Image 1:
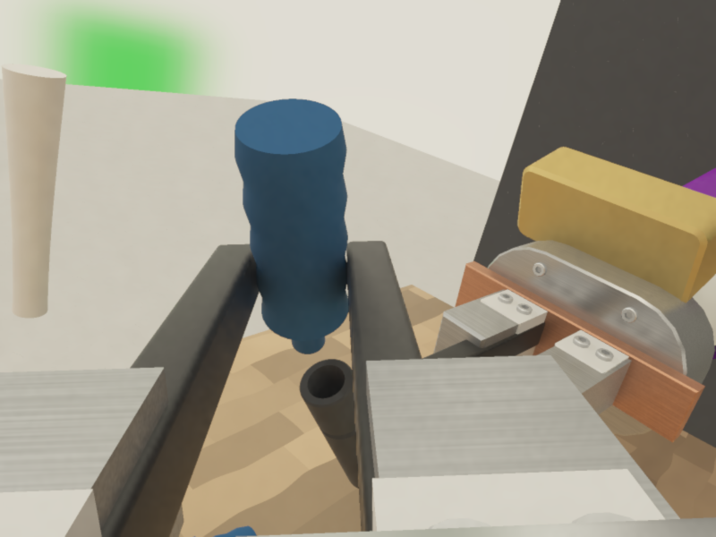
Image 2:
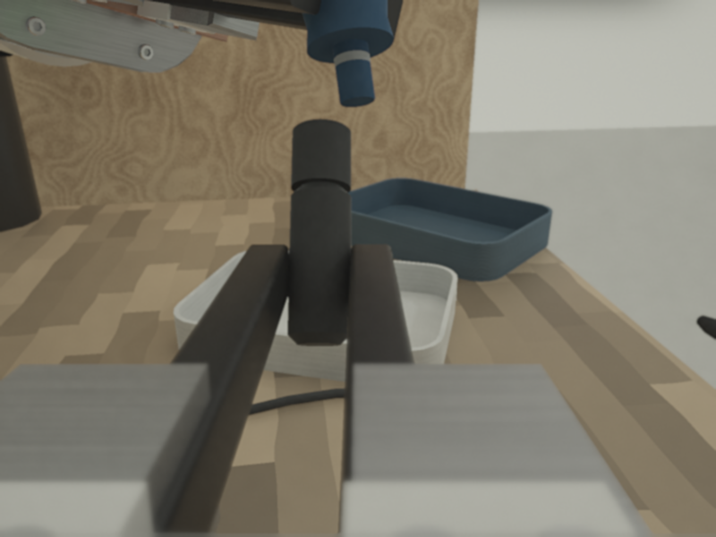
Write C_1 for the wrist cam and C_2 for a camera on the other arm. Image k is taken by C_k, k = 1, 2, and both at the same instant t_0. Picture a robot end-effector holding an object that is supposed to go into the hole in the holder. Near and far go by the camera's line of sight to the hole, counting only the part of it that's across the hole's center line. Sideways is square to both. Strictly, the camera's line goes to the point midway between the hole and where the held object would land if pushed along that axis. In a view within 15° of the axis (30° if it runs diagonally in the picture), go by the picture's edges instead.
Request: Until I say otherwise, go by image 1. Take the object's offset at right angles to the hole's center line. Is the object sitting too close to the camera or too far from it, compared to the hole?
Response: Too far

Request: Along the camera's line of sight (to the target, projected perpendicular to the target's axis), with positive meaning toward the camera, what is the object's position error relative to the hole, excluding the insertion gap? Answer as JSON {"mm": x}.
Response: {"mm": -8}

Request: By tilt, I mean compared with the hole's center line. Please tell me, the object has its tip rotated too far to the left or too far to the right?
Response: Too far to the left.

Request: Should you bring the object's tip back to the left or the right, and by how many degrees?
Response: The right, 13°

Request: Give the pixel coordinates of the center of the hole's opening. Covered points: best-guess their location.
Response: (326, 381)

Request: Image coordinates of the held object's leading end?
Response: (308, 341)

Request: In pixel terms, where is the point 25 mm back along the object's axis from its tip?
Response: (300, 256)

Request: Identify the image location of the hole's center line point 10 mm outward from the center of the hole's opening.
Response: (312, 354)

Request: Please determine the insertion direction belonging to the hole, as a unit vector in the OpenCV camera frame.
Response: [0.23, 0.68, 0.70]

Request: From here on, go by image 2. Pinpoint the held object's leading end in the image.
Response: (357, 102)

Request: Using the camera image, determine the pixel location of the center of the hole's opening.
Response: (321, 131)

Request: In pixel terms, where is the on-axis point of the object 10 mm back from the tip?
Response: (351, 53)

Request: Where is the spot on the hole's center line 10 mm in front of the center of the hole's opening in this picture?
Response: (322, 86)

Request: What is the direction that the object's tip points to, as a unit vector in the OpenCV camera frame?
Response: [0.14, 0.99, -0.01]

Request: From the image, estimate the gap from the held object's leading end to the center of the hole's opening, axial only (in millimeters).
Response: 5

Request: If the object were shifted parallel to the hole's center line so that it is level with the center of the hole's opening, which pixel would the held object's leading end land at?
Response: (357, 125)

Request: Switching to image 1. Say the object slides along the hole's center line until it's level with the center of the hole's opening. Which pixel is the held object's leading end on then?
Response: (315, 354)

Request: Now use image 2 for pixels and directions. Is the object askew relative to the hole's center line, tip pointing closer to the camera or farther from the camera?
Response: farther

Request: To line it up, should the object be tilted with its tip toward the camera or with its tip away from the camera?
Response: Tilt it 11° with its tip toward the camera.
